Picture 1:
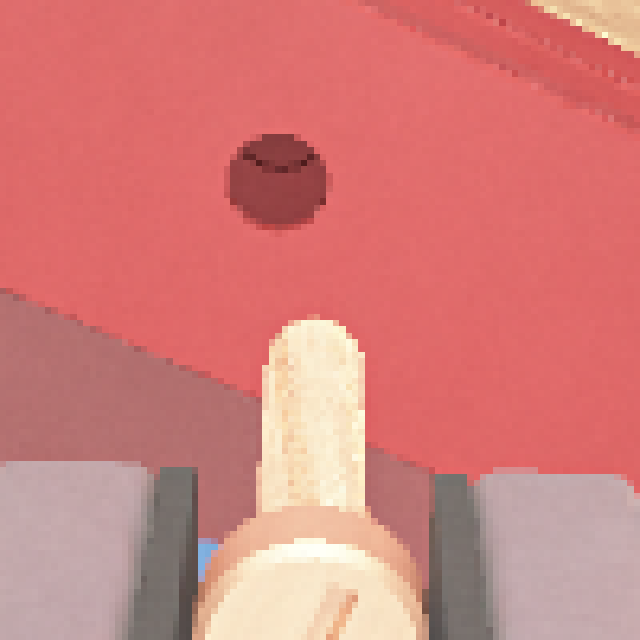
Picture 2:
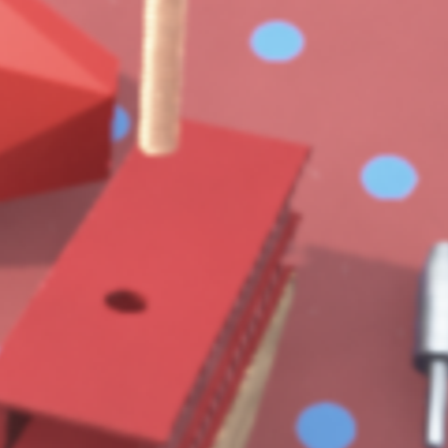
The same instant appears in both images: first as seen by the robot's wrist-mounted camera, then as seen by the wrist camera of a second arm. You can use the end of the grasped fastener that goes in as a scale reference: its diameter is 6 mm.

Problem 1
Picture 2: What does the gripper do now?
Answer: Swing the grasped fastener's rear end 3° right, pivoting on its tip. Shift the grasped fastener 2.4 mm left and 3.3 mm towards the camera. Then push it straight in.
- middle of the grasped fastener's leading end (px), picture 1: [314, 360]
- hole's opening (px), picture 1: [277, 183]
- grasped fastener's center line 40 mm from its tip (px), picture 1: [311, 631]
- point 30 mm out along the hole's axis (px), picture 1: [270, 335]
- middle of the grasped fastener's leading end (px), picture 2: [158, 146]
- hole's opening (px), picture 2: [126, 301]
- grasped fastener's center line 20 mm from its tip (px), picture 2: [165, 29]
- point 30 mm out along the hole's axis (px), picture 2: [144, 135]
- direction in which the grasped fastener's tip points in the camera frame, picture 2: [-0.04, 0.87, 0.50]
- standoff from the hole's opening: 26.7 mm
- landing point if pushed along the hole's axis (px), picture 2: [142, 292]
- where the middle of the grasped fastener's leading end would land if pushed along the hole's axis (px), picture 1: [315, 222]
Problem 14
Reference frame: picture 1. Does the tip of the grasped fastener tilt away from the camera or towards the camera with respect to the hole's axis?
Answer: away
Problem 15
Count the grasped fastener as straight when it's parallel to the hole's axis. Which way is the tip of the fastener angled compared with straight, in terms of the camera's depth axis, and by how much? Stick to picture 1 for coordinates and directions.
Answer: Away from the camera, 3°
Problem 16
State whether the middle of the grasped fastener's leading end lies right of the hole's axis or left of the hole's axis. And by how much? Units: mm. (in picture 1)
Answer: right, 2.8 mm
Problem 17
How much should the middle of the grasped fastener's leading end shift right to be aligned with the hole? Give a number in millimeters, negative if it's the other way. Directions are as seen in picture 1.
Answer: -2.8
